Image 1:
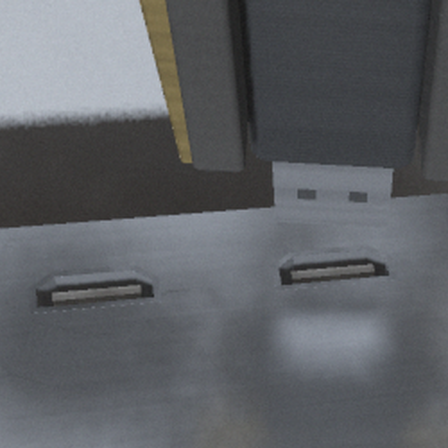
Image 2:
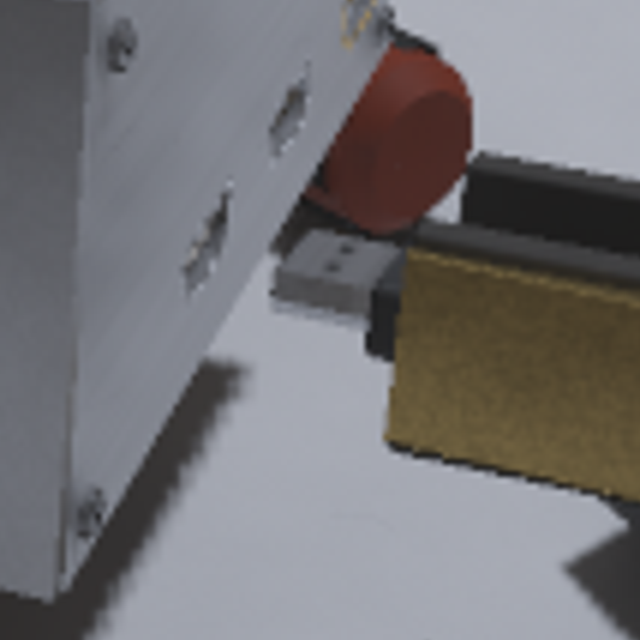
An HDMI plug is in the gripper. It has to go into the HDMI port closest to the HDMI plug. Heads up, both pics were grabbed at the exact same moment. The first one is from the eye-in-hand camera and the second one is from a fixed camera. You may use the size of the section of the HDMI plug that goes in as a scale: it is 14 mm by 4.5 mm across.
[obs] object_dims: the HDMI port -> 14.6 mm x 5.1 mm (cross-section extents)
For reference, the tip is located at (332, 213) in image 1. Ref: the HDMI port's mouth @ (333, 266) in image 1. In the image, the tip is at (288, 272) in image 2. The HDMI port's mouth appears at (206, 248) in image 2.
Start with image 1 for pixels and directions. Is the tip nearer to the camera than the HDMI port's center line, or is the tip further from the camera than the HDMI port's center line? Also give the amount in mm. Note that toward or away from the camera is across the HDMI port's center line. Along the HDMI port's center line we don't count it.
Further, 0.8 mm

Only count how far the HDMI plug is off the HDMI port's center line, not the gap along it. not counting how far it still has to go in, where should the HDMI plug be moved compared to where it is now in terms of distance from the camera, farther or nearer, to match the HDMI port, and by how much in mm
nearer, 0.8 mm

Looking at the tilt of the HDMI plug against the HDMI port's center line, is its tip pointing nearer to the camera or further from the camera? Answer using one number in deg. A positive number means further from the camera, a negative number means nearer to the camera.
0

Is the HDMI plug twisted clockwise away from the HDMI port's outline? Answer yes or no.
Yes

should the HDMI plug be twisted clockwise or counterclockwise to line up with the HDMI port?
counterclockwise
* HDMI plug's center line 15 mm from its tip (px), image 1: (333, 93)
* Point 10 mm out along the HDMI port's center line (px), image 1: (333, 200)
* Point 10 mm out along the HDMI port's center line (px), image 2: (316, 270)
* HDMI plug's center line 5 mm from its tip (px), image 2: (344, 284)
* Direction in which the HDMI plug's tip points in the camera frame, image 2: [-0.90, -0.15, 0.41]
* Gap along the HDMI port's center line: 7.5 mm
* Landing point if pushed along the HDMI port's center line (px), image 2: (205, 256)
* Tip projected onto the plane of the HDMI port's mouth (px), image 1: (332, 262)

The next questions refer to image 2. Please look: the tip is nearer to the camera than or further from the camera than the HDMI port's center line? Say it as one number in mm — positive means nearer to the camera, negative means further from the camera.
-0.3
